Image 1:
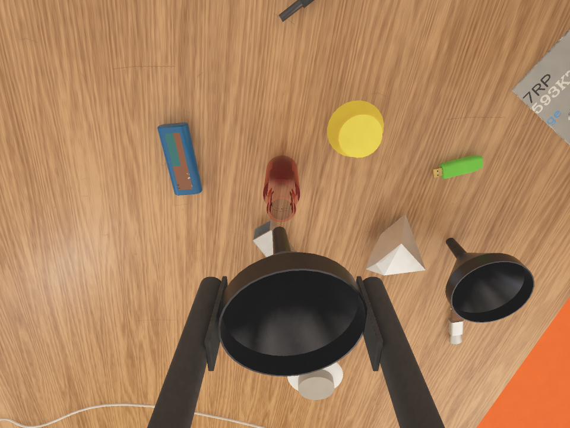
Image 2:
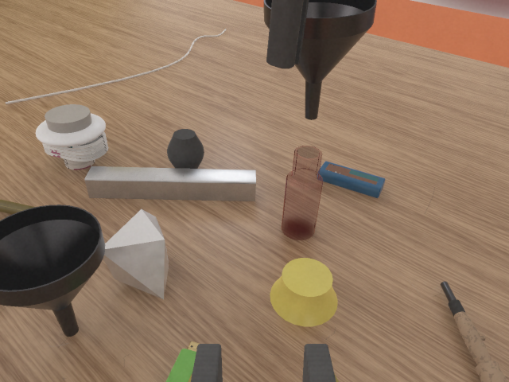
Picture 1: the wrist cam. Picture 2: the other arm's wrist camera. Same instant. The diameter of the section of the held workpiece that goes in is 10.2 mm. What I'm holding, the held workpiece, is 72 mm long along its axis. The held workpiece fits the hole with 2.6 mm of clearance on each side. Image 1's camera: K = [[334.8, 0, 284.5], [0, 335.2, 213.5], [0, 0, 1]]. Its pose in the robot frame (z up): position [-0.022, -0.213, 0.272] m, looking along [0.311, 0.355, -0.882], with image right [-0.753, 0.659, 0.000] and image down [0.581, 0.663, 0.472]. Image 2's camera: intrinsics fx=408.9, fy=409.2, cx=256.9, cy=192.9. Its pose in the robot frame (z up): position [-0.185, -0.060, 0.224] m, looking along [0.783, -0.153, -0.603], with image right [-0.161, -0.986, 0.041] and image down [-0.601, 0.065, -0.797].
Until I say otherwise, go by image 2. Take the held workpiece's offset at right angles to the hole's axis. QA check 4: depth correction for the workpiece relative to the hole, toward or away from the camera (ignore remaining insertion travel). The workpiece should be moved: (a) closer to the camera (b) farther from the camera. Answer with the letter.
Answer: a
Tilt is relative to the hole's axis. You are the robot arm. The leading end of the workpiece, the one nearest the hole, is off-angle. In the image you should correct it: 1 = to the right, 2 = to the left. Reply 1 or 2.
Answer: 2
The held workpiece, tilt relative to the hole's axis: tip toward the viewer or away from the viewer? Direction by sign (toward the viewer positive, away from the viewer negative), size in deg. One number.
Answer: -4.8
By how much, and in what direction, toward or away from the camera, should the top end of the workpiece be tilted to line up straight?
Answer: 4.8° away from the camera
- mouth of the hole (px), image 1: (281, 209)
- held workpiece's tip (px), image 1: (279, 232)
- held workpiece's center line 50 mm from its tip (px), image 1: (288, 291)
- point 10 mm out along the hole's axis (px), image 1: (281, 216)
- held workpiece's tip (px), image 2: (311, 116)
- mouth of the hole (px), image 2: (308, 152)
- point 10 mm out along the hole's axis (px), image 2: (310, 139)
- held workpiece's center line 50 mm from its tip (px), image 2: (316, 39)
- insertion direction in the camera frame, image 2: [-0.04, 0.80, 0.60]
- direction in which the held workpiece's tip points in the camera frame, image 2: [0.02, 0.75, 0.66]
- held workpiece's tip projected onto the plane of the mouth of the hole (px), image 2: (306, 151)
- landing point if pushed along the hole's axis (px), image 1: (279, 211)
